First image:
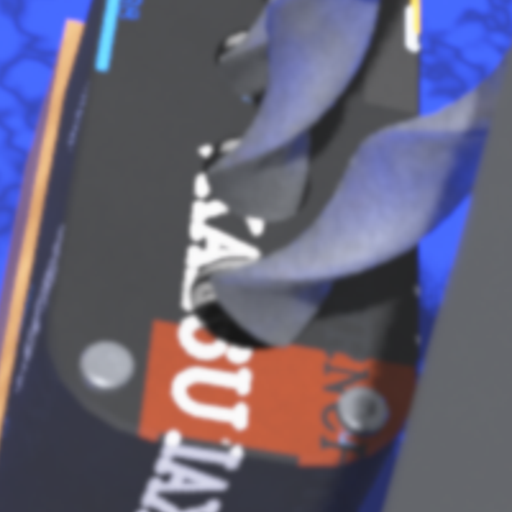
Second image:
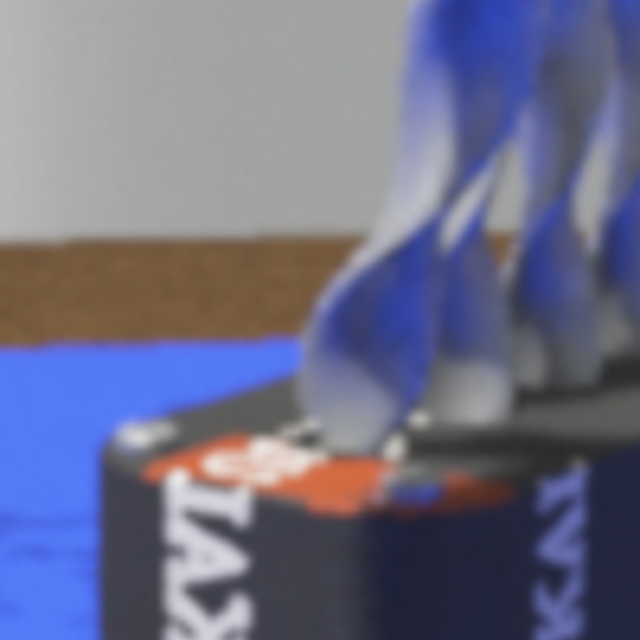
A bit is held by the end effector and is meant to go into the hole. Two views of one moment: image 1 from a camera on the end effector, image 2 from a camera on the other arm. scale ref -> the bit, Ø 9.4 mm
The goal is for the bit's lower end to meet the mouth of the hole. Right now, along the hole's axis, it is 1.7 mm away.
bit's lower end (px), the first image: (250, 310)
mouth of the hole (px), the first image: (246, 301)
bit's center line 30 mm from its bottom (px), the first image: (465, 130)
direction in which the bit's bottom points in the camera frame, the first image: [-0.64, 0.58, 0.50]
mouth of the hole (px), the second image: (353, 443)
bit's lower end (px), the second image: (340, 426)
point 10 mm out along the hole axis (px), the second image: (357, 310)
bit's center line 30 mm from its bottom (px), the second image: (473, 56)
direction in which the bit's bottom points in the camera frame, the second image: [-0.36, 0.86, 0.36]
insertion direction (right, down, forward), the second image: [-0.05, 0.97, 0.22]
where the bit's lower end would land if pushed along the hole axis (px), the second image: (339, 449)
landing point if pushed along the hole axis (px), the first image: (245, 321)
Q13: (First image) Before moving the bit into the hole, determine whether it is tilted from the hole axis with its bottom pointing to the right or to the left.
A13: left
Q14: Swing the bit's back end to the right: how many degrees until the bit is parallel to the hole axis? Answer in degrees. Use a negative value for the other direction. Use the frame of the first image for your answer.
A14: -20
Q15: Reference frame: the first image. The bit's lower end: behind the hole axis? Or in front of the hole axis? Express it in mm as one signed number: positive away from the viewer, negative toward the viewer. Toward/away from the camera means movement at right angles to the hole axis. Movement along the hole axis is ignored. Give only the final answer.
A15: -2.0
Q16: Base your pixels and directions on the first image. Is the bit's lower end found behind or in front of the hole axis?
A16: in front
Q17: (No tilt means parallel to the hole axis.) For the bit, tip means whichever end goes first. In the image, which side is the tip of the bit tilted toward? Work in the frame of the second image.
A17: Left
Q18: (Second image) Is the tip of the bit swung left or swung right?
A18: It's swung left.
